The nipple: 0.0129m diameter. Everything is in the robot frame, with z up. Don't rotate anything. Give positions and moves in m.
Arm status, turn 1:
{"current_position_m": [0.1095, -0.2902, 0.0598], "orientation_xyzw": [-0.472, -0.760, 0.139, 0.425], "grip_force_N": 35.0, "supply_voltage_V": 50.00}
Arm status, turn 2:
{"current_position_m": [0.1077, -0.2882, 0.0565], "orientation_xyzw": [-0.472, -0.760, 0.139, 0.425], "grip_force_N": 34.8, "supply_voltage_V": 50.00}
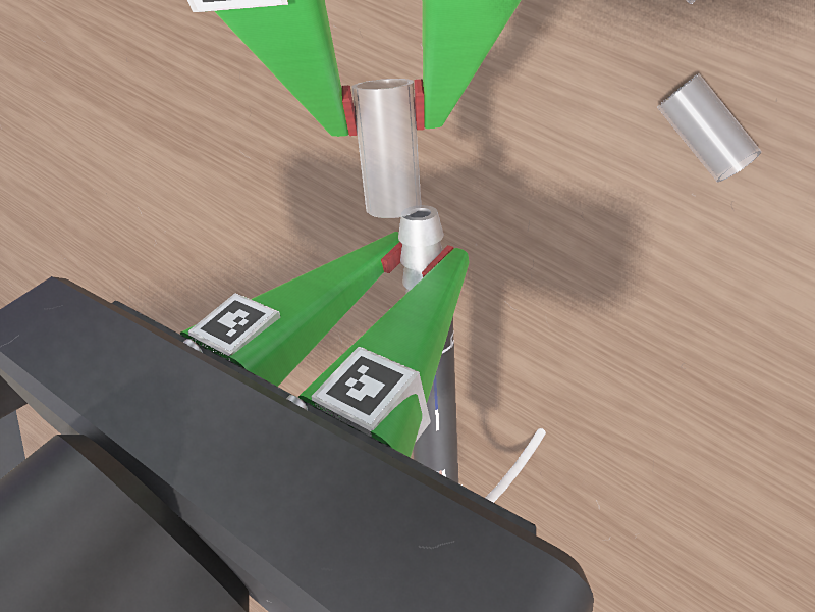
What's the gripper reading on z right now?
0.0565
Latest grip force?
34.8 N
